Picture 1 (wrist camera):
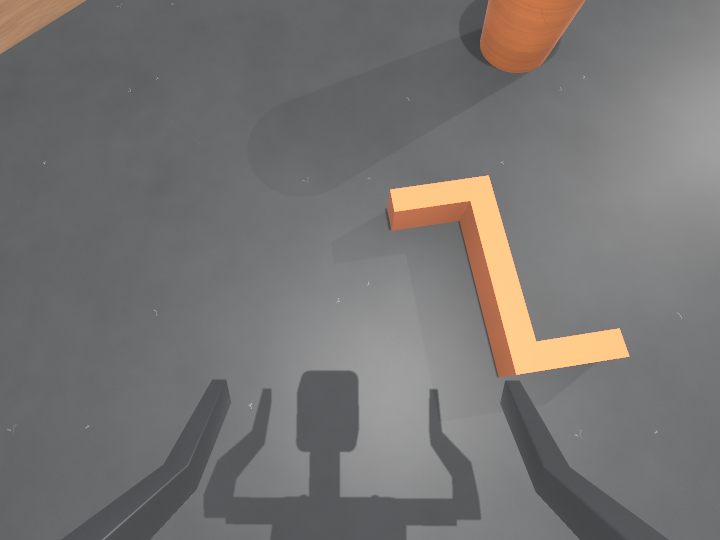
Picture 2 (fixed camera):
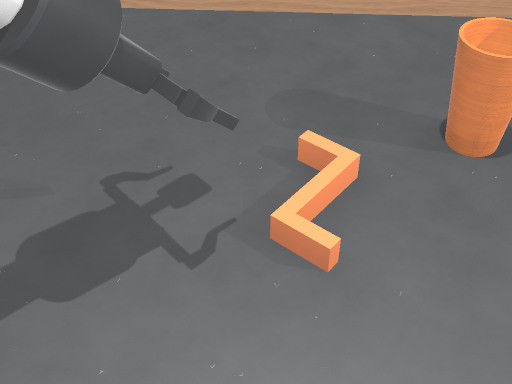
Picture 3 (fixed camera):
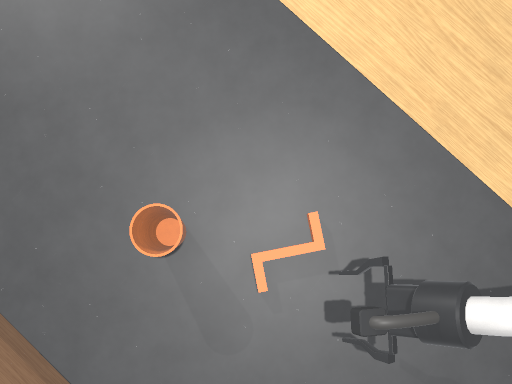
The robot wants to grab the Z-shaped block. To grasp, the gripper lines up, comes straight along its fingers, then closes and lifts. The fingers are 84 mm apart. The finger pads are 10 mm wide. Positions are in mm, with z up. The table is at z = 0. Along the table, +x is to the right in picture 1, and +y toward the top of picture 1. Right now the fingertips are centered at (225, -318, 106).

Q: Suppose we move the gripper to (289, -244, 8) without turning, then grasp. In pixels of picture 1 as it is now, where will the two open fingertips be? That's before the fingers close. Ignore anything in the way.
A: (401, 264) and (542, 264)

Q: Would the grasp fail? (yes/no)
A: no
